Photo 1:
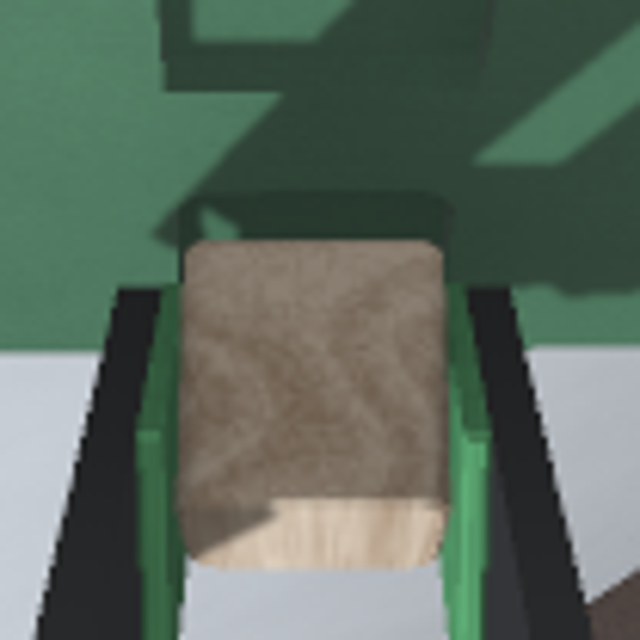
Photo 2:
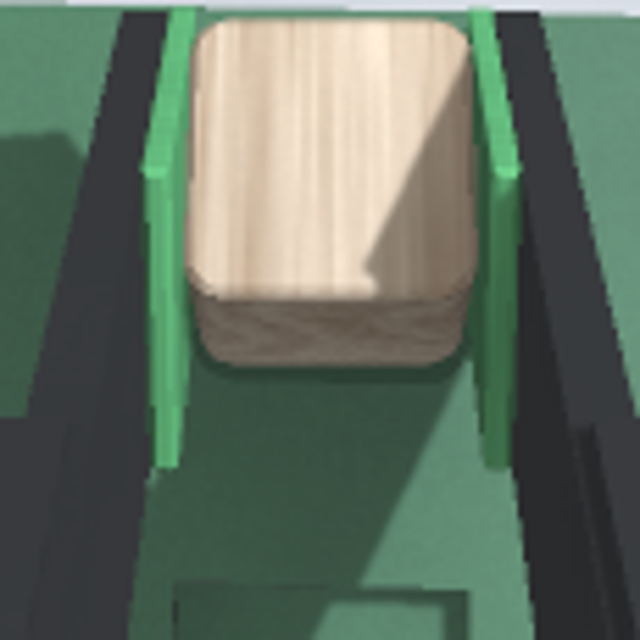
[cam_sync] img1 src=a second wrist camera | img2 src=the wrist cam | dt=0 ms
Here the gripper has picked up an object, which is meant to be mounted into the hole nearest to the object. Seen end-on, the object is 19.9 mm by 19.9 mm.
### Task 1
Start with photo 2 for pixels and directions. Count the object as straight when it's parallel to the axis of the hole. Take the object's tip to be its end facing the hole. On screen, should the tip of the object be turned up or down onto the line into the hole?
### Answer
up
